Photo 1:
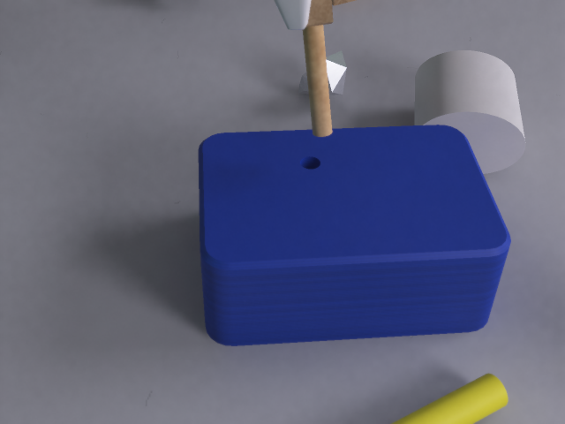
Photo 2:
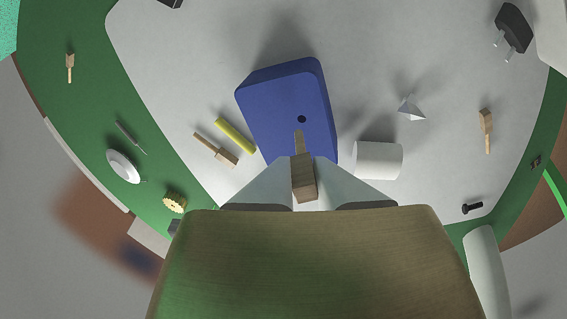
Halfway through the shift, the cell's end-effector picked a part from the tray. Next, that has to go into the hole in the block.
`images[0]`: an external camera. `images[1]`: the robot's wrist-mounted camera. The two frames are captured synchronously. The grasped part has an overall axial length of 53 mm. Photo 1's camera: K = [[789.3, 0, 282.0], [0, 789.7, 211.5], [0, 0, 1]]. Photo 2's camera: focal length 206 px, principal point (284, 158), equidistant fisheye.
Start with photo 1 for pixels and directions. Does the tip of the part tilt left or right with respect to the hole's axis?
right

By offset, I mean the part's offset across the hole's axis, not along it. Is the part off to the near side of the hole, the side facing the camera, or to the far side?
near

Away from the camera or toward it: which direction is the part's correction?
Away from the camera.

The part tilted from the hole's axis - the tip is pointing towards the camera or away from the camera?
towards

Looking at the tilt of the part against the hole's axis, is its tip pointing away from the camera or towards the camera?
towards
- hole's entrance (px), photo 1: (310, 162)
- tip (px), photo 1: (322, 132)
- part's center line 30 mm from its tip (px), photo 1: (312, 23)
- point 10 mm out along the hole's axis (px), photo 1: (311, 133)
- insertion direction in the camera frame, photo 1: [-0.02, 0.75, 0.66]
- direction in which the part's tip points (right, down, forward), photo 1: [0.11, 0.86, 0.49]
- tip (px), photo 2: (298, 132)
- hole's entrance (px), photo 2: (301, 119)
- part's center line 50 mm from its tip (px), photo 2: (305, 188)
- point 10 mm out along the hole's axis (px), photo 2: (299, 127)
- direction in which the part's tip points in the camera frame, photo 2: [0.00, -0.55, 0.84]
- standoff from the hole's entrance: 11.3 mm
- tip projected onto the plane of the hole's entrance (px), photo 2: (300, 122)
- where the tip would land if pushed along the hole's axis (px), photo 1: (320, 165)

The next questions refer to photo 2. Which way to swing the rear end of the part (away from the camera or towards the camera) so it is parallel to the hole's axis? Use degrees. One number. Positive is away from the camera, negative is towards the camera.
+11
